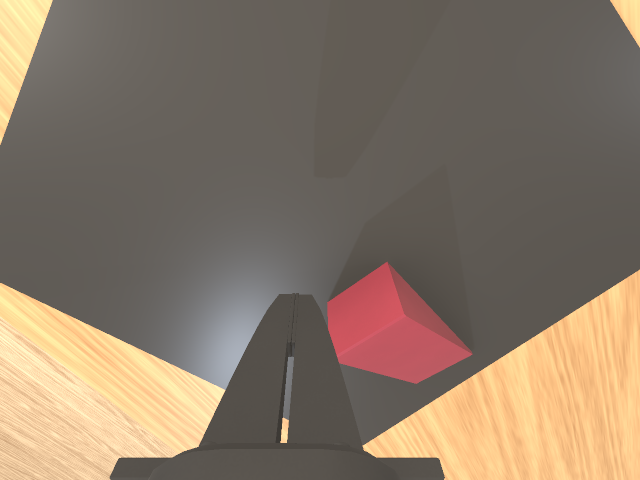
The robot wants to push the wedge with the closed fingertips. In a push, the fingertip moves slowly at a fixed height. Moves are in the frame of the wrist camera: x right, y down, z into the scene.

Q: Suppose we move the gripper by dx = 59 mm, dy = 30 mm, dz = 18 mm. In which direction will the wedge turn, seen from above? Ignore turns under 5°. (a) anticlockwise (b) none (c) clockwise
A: c

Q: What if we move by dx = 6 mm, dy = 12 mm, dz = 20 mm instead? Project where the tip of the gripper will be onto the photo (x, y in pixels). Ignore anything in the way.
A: [309, 315]

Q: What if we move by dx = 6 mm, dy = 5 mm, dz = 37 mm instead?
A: [309, 297]

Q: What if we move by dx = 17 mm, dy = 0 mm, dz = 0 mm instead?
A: [328, 300]

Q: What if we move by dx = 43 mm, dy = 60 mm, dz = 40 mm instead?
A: [368, 384]

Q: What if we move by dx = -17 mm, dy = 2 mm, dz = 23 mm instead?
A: [269, 296]
